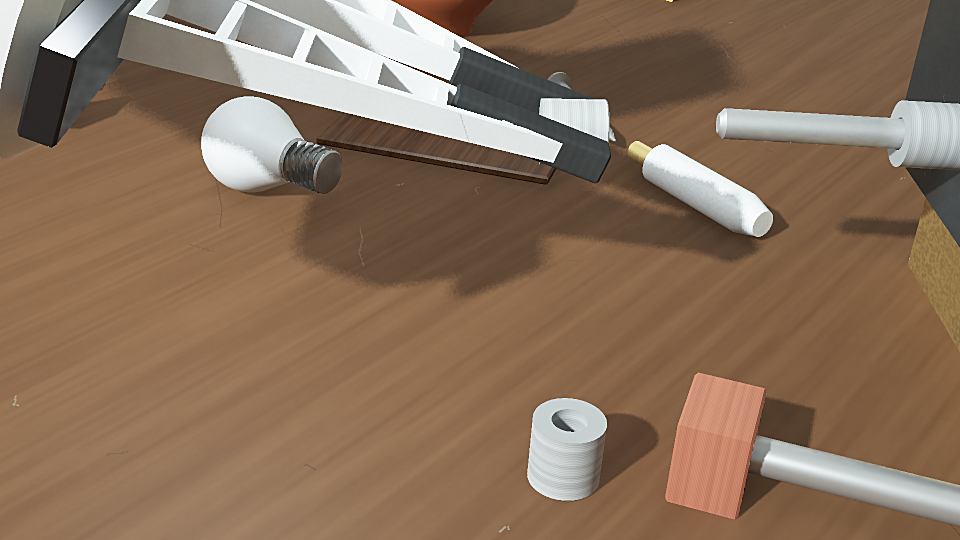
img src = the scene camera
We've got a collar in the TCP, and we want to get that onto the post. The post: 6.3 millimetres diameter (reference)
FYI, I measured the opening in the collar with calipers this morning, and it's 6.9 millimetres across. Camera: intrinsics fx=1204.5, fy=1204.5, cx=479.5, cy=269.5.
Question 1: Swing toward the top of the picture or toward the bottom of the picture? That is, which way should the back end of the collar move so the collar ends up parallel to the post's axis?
up
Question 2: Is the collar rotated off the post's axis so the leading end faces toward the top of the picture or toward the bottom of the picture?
up
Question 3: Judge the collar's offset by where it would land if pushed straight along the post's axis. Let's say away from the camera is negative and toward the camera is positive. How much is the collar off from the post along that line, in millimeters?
-1.6 mm
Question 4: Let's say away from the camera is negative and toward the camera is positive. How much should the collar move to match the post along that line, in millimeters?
+1.6 mm
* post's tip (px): (717, 123)
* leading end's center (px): (605, 132)
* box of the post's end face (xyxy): [715, 113, 719, 132]
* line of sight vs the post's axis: 78°
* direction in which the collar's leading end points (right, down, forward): [1.00, 0.02, 0.01]
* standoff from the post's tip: 23.1 mm
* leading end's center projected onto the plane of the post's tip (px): (715, 139)
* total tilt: 2°
